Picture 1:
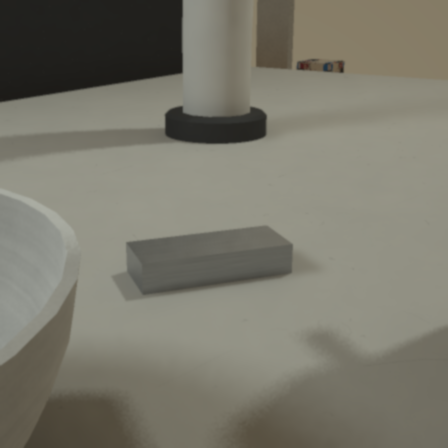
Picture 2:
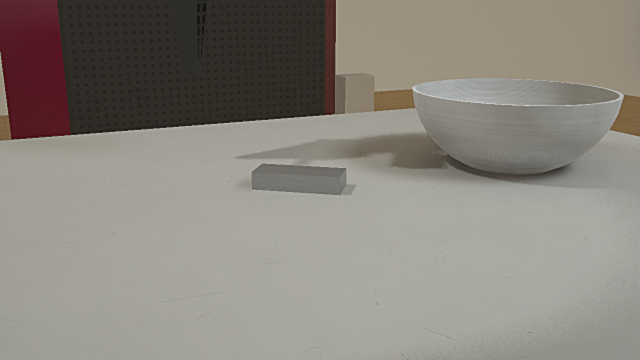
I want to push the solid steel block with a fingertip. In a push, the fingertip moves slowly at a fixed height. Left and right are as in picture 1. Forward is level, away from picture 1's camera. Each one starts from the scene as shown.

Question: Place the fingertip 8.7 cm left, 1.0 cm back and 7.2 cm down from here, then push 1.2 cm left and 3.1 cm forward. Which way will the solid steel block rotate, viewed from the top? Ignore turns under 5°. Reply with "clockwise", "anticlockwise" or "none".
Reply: anticlockwise

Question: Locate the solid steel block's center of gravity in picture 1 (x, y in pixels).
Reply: (209, 257)

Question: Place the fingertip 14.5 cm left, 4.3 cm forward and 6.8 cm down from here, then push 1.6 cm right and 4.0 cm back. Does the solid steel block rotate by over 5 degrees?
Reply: Yes

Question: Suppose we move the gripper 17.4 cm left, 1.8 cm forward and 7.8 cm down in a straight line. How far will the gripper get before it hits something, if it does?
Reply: About 15.6 cm

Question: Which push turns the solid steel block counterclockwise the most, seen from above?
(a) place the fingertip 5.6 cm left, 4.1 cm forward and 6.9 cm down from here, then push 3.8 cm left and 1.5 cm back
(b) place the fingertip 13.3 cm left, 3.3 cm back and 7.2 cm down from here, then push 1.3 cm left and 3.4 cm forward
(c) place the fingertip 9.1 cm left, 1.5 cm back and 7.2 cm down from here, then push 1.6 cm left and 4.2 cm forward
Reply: (c)

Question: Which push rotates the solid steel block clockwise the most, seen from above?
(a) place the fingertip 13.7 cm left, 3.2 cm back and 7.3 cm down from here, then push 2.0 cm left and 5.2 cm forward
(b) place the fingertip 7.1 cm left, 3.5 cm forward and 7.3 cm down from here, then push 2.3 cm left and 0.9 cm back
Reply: (a)

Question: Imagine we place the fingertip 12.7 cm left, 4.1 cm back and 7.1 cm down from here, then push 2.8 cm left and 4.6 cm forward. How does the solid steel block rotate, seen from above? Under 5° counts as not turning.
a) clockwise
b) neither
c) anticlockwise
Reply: a

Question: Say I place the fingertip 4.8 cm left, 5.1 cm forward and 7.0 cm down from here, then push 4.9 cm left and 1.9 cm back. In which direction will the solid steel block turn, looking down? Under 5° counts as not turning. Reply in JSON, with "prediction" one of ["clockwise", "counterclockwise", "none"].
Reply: {"prediction": "none"}

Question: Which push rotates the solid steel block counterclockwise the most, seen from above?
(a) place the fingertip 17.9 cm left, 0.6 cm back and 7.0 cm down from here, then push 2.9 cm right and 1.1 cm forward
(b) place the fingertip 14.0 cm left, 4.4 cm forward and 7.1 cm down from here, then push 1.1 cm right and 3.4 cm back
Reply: (b)

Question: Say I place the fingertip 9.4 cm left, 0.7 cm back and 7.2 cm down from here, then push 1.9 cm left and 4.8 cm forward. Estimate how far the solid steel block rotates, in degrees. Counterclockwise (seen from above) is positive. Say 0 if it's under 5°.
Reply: 50

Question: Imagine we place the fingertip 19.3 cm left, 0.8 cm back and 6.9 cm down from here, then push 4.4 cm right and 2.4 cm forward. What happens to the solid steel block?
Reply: It slides, and turns clockwise by about 5° (seen from above).

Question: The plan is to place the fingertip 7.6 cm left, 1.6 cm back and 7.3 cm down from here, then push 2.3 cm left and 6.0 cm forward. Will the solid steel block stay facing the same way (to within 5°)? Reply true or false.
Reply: false

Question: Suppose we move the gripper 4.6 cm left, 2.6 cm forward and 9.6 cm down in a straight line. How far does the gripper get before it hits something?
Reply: About 8.9 cm
